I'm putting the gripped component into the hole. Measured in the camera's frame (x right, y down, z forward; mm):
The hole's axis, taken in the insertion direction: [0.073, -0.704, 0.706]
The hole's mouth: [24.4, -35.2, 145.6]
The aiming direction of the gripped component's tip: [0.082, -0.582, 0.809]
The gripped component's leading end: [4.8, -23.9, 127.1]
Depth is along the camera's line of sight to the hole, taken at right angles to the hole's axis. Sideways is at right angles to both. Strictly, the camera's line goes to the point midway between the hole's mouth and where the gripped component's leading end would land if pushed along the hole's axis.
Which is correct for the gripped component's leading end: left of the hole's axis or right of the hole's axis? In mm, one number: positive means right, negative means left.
-18
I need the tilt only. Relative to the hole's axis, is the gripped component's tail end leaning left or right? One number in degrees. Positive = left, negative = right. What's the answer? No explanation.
0
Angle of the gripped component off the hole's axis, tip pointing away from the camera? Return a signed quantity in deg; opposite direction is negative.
9
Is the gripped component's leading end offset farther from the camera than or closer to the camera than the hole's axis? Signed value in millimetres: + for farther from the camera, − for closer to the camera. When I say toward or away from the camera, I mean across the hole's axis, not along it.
-6
